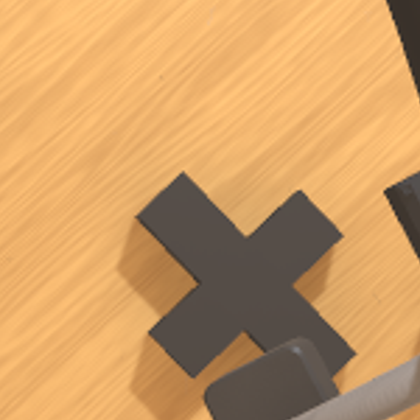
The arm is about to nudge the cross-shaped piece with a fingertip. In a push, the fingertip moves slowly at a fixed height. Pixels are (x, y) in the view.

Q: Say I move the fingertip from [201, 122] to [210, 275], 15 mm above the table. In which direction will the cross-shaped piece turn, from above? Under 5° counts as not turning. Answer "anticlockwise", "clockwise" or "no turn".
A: anticlockwise
